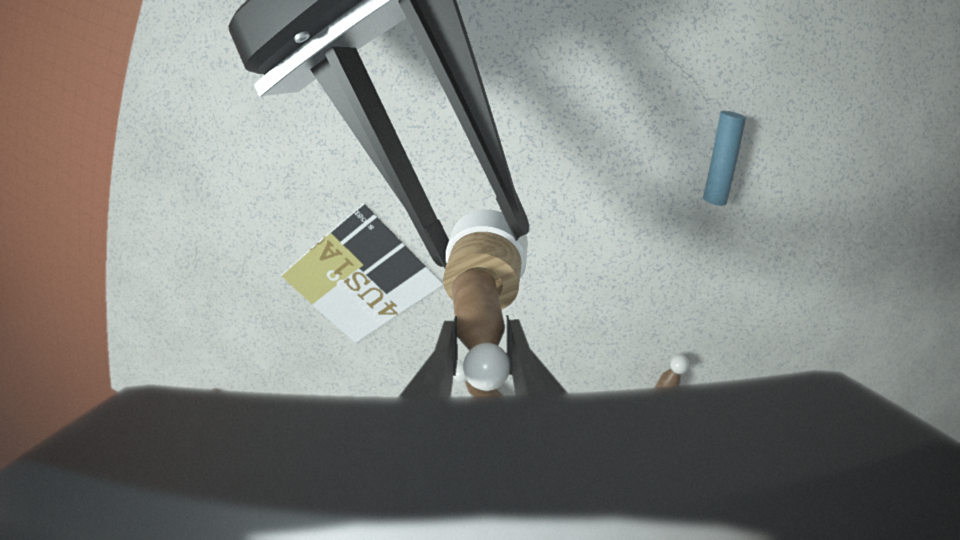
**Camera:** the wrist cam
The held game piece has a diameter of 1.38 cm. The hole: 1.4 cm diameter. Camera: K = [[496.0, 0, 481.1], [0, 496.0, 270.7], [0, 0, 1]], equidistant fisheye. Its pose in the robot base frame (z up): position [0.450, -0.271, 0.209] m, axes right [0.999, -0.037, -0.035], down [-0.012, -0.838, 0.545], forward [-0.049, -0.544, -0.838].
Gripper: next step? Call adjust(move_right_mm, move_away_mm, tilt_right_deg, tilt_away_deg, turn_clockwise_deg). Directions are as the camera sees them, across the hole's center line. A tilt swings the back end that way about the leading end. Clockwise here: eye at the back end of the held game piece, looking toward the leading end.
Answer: adjust(2.0, 1.3, -14, 3, 0)
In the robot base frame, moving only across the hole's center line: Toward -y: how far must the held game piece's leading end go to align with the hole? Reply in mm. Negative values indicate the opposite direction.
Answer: 1.7
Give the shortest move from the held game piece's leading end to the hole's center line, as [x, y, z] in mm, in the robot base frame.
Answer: [1.7, -1.7, 0.0]
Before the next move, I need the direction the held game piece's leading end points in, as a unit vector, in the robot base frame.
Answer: [-0.15, 0.08, -0.99]
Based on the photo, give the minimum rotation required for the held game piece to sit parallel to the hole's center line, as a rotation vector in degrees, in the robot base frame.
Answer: [0, -14, -1]
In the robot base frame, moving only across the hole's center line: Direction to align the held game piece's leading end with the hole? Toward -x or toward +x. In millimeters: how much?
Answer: +x, 1.7 mm
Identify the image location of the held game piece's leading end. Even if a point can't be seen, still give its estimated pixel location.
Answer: [473, 286]
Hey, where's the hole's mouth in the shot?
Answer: [480, 284]
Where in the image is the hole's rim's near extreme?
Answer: [484, 267]
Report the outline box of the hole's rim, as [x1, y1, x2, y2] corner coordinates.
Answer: [458, 267, 502, 301]
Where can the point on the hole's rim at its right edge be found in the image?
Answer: [502, 289]
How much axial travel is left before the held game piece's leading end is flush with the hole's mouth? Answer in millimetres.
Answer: 3.0 mm
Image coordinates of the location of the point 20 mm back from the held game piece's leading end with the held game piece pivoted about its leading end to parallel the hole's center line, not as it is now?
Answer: [463, 331]
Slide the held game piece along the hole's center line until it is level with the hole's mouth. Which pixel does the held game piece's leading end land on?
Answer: [475, 280]
